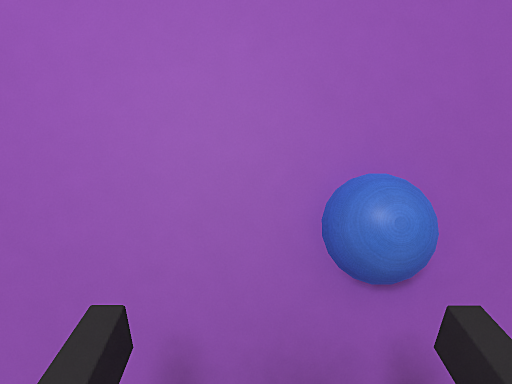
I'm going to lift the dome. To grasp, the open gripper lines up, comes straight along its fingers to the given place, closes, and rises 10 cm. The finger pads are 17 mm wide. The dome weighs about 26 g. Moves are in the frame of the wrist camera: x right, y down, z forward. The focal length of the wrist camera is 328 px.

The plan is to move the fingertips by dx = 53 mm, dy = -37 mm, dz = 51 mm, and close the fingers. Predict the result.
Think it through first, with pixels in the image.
Open fingertips: (296, 193) and (496, 194)
Their height above the table: 24 mm
Way in: clear.
The fingers overlap it by 10 mm from their tips.
They meet a corner or a slope.
That's too steep for friction to hold.
Answer: It slips out of the fingers as they lift.
